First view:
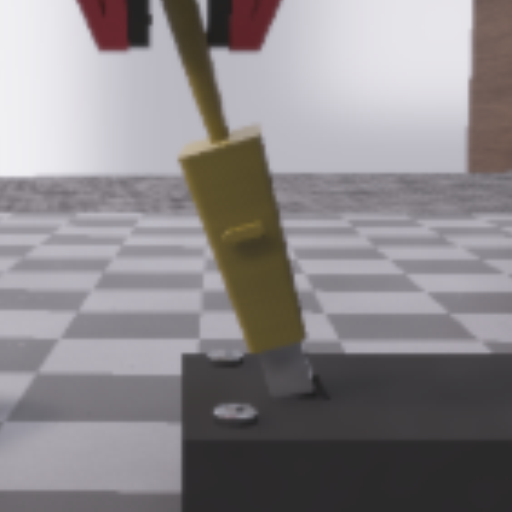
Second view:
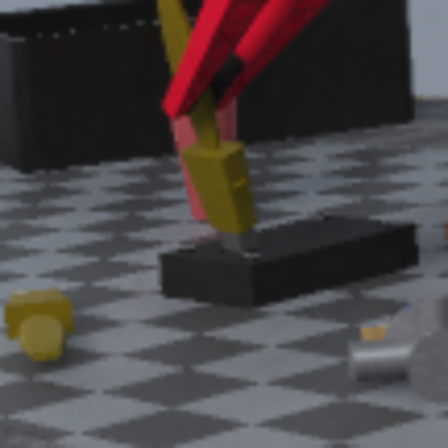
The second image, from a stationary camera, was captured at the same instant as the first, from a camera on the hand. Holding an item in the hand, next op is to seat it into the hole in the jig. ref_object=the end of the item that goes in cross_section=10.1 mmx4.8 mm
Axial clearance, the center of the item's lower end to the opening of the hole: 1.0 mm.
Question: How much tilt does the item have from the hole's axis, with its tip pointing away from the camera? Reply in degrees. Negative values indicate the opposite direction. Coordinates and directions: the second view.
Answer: +13
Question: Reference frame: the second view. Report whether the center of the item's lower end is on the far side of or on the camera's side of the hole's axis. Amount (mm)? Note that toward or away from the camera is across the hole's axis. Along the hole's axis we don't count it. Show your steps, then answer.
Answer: The second view: tip at x=240, y=247, hole at x=237, y=249
The first view: tip at x=291, y=383, hole at x=299, y=386
Let g be the gap along the axis, d the offset away from the second view's camera, and s the offset to the right in the second view
s ≈ 0.7 mm
In the second view it looks 0.5 mm out along the axis: 0.98 g + 0.18 d = 0.5
In the first view it looks -0.9 mm across the axis (right is positive): 0.58 d + 0.81 s = -0.9
Solving: g = 1.0 mm, d = -2.5 mm
=> Camera's side, 2.5 mm
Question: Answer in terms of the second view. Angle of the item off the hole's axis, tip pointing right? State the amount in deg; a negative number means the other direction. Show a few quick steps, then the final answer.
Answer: Tip at x=240, y=247
50 mm back along its center line: x=189, y=72
If it were straight, that would be at x=226, y=56
The difference has a component of 37.2 px left
At about 3.95 px/mm, that's 37.2 / 3.95 = 9.4 mm
Its tail end leans asin(9.4 / 50) = 11° that way, so its tip points right
=> +11
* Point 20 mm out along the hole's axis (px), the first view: x=302, y=214
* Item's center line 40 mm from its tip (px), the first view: x=191, y=38
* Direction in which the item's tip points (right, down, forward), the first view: [0.28, 0.94, 0.16]
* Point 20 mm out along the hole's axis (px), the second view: x=232, y=174
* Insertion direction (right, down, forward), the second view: [0.10, 0.97, 0.23]
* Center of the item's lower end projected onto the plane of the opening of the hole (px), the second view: x=240, y=251
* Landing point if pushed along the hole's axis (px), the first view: x=291, y=391
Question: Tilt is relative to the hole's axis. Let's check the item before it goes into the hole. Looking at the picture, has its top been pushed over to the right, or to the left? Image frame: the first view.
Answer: Left
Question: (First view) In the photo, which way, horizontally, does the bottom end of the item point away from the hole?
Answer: Right
